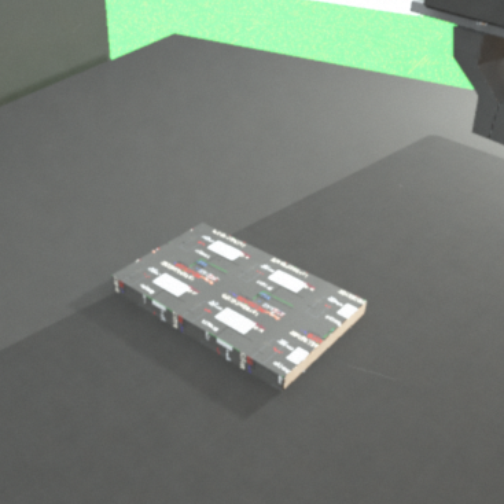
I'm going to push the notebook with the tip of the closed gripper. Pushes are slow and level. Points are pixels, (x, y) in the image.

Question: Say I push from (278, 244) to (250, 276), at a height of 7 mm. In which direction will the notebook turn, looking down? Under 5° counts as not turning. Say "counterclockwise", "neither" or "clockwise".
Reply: neither
